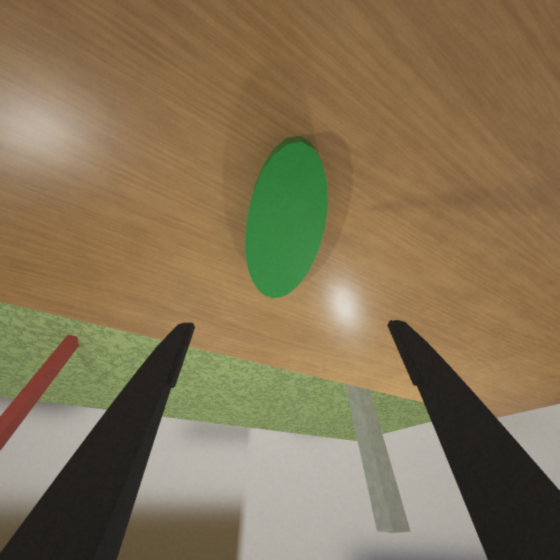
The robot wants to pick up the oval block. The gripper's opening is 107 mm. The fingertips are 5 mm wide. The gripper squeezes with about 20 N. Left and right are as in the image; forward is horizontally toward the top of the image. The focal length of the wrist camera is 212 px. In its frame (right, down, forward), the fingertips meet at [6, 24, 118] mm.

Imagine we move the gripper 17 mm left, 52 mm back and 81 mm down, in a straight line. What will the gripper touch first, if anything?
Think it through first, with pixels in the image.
Path of the gripper's tip: [290, 323] to [268, 286]
Height above the table: 122 mm to 41 mm
Nothing is in the way.
Answer: Nothing

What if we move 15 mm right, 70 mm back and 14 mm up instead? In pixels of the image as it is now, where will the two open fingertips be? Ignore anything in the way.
[235, 395] and [381, 394]

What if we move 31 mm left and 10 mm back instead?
[146, 334] and [328, 332]

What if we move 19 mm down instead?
[203, 299] and [376, 297]
